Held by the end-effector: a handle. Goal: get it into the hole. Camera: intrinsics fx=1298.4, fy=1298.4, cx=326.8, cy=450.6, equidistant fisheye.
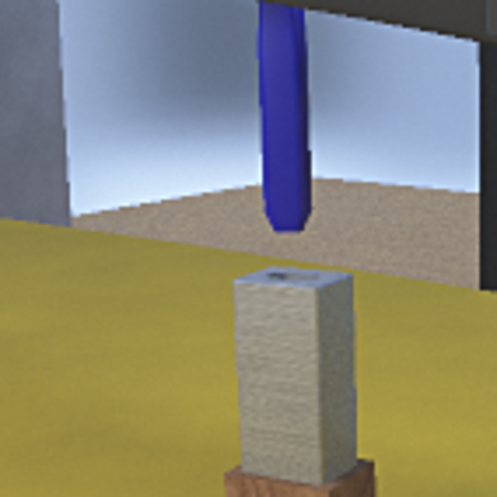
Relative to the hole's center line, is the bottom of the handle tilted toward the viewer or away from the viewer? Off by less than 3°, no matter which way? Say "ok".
ok
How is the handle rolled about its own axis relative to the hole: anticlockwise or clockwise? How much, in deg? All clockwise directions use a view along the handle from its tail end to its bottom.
Unclear from this view: probably between 8° clockwise and 25° anticlockwise. A closer look or another angle would help.
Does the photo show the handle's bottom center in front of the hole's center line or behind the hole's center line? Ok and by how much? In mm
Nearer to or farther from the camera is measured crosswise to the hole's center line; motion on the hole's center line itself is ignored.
Can't tell exactly from this view: probably between 8.0 mm in front and 7.0 mm behind. A closer look or another angle would help.
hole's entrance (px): (293, 276)
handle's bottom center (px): (288, 231)
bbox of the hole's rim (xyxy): [266, 272, 320, 280]
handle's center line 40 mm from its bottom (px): (281, 27)
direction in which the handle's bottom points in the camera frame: [0.03, 0.94, 0.33]
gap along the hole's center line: 9.2 mm
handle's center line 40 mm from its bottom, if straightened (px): (281, 27)
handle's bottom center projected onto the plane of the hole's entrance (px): (290, 276)
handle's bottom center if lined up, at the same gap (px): (291, 230)
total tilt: 0°
